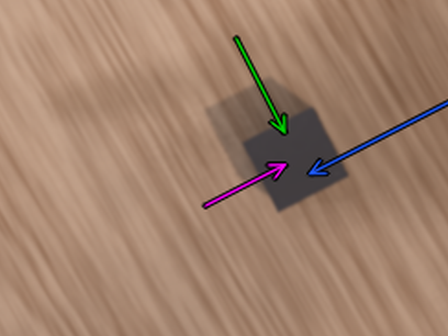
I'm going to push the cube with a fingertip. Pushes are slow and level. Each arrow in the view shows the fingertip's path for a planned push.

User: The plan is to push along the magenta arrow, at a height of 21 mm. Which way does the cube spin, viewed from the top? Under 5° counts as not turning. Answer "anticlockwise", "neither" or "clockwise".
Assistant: neither
